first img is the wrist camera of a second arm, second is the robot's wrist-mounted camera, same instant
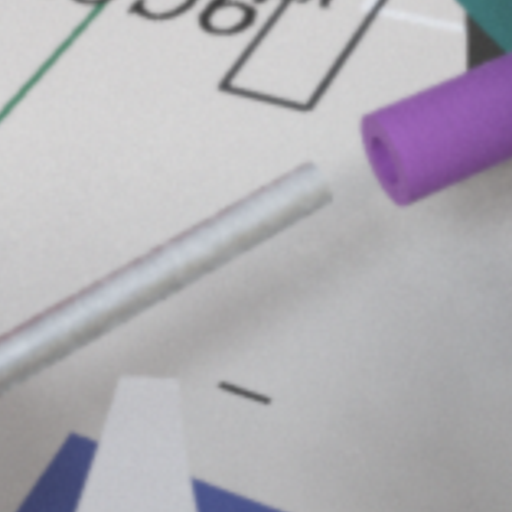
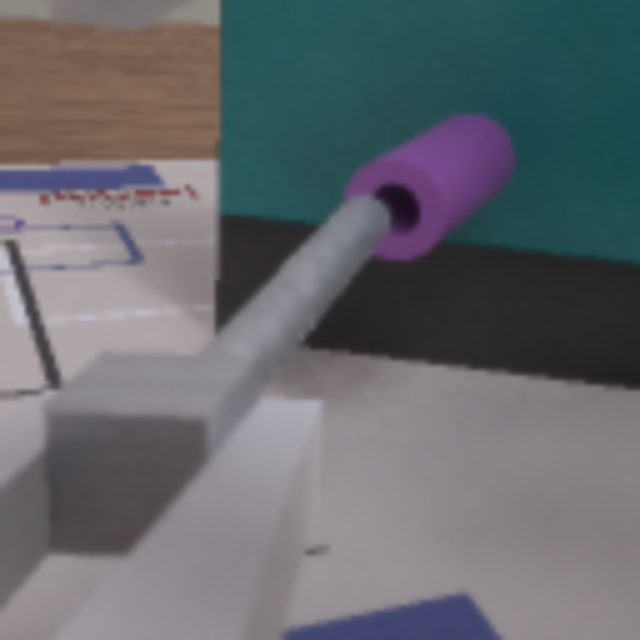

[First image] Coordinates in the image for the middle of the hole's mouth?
[384, 160]
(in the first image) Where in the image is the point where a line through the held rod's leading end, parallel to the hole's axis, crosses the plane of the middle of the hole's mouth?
[382, 154]
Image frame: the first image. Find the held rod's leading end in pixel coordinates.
[318, 181]
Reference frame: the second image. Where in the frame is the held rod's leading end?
[364, 220]
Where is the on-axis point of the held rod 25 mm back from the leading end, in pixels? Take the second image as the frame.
[312, 279]
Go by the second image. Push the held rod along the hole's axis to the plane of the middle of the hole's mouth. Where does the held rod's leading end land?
[392, 202]
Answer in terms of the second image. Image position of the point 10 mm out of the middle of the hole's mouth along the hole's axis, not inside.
[368, 227]
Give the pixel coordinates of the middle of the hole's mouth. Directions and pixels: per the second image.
[394, 209]
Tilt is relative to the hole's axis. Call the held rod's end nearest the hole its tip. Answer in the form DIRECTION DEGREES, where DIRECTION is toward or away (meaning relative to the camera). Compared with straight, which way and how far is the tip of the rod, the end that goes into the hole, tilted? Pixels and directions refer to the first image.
away 4
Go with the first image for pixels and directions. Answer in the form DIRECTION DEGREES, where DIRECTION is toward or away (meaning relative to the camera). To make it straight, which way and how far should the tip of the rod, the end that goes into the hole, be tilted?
toward 4
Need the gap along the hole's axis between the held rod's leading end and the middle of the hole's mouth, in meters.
0.0106
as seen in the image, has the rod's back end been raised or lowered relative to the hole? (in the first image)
it's been lowered.
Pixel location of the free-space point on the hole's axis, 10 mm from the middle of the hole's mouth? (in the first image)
[324, 187]
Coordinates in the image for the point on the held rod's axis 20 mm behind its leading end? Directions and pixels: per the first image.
[200, 249]
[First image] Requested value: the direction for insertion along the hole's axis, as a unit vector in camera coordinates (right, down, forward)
[0.88, -0.37, 0.28]
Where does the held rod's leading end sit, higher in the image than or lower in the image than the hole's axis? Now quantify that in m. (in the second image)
0.0011 m higher
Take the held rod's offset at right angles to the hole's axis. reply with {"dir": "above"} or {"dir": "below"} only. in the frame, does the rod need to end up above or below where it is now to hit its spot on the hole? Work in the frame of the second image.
{"dir": "below"}
